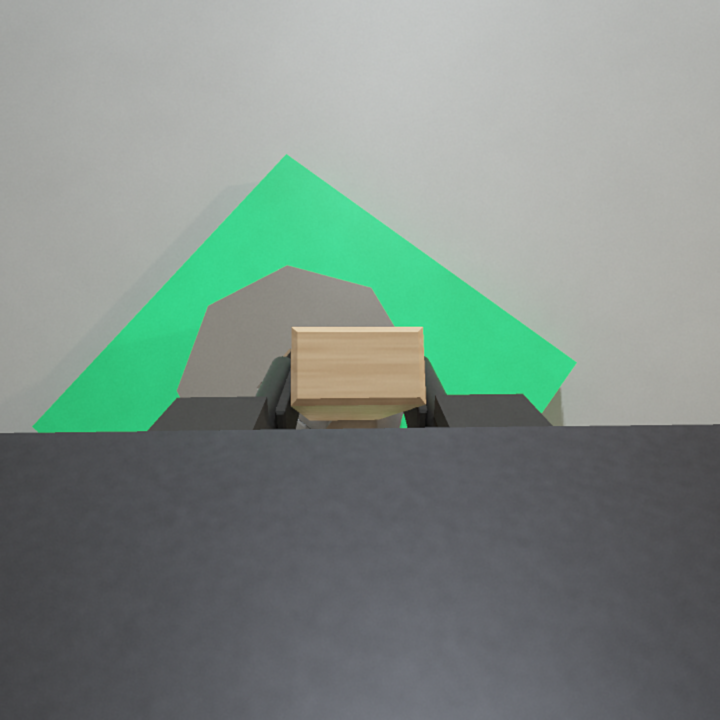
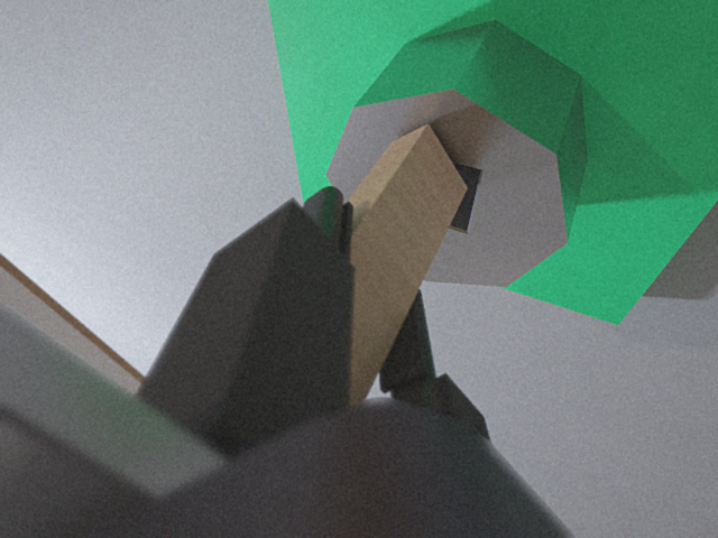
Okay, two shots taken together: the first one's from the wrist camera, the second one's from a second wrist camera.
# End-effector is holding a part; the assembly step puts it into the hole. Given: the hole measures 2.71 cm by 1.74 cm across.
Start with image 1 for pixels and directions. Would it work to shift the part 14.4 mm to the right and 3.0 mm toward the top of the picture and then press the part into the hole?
No. That move goes the wrong way. Swing the part's tail end 3° to the left and 3° toward the top of the picture, pivoting on its tip. Turn it 39° clockwise, as seen from its tail end. Shift the part 14.4 mm to the left and 3.0 mm toward the top of the picture. Then push it straight in.
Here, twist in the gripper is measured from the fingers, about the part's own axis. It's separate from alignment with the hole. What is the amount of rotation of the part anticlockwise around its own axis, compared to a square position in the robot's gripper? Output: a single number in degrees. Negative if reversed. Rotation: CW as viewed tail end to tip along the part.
0
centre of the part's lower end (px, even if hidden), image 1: (343, 400)
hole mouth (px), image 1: (303, 392)
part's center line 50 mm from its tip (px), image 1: (350, 384)
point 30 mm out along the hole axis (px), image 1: (292, 377)
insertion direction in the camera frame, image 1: [-0.01, 0.21, 0.98]
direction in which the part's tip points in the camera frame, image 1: [-0.07, 0.16, 0.98]
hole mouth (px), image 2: (447, 196)
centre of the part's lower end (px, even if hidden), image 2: (430, 162)
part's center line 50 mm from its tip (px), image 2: (365, 271)
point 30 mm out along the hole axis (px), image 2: (415, 261)
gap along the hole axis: 1.5 mm
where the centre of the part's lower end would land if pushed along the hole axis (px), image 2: (432, 160)
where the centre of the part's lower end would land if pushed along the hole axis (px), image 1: (344, 400)
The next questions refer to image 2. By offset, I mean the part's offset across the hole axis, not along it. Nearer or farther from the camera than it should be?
nearer
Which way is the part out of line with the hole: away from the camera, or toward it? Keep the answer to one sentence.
It is out of line toward the camera.
